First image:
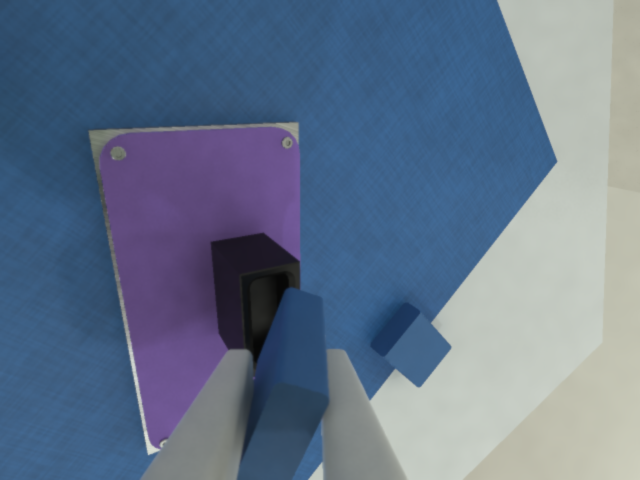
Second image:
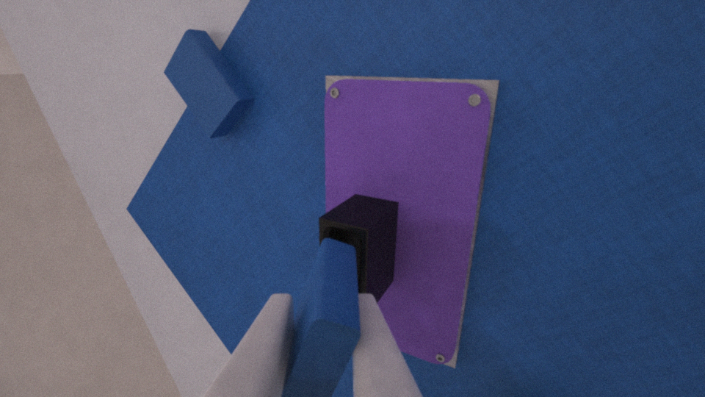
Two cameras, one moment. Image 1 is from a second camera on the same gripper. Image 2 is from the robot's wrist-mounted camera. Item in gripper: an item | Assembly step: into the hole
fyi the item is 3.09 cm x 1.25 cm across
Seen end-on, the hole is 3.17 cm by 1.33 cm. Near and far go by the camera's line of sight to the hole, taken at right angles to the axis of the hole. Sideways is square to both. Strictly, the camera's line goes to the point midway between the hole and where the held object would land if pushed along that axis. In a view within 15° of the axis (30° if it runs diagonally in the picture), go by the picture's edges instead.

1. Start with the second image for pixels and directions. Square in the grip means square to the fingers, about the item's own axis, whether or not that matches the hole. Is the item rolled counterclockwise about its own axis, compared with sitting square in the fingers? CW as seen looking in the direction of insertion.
no
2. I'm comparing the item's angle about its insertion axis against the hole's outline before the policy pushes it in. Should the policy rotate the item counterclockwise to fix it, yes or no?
Yes.
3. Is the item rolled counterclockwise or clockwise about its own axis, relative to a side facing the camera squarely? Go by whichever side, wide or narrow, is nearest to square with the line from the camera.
clockwise
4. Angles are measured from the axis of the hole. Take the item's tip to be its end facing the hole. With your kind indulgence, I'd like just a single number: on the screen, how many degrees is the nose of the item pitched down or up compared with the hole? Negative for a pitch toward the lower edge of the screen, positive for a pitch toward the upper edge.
+22°
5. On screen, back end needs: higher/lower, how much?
Higher, 22°
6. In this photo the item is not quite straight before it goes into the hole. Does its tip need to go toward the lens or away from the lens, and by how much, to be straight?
Toward the lens, 19°
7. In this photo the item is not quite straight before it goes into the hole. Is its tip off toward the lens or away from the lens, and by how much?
Away from the lens, 19°
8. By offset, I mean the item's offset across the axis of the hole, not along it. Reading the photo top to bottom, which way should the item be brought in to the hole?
Toward the bottom
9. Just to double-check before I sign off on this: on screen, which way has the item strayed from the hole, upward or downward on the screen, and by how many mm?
Upward, 2.1 mm
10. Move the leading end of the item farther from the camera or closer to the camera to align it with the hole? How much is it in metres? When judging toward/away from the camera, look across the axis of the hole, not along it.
closer, 0.0011 m
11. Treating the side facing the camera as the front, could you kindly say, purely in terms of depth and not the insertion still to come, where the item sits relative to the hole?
Behind it
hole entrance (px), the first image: [273, 322]
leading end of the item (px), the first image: [289, 333]
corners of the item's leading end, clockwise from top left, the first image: [287, 285], [326, 298], [292, 376], [255, 365]
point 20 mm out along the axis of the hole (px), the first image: [301, 355]
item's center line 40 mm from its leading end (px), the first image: [280, 434]
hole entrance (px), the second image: [341, 270]
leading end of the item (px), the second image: [326, 277]
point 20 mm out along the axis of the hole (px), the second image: [312, 298]
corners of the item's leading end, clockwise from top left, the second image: [323, 236], [357, 247], [328, 314], [296, 305]
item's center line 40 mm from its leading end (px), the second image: [318, 363]
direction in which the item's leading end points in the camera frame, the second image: [-0.02, -0.36, 0.93]
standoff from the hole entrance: 0.0076 m
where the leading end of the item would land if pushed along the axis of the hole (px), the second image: [336, 267]
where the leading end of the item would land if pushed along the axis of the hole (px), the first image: [279, 321]
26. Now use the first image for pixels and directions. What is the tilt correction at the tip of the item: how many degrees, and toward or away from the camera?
16° toward the camera
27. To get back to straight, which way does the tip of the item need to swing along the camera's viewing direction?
Toward the camera
